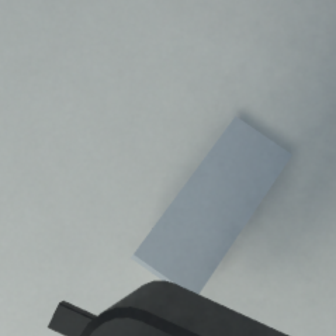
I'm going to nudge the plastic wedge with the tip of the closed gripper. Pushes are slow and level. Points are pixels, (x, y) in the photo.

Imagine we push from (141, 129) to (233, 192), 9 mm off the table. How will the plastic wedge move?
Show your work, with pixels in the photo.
In the photo, it goes mostly right.
The center of mass is at (203, 222).
The push's line passes above the center of mass.
Pushing right, above the center of mass, turns it clockwise.
Answer: It slides, and turns clockwise by about 40° (seen from above).
